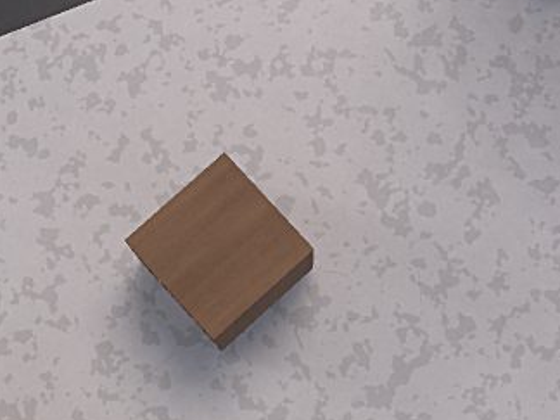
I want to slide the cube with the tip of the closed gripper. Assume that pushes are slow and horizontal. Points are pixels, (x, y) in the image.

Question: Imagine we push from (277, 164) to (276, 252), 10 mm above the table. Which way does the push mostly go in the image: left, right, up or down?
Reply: down

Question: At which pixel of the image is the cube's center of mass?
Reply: (222, 254)

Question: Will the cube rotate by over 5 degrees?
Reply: Yes.
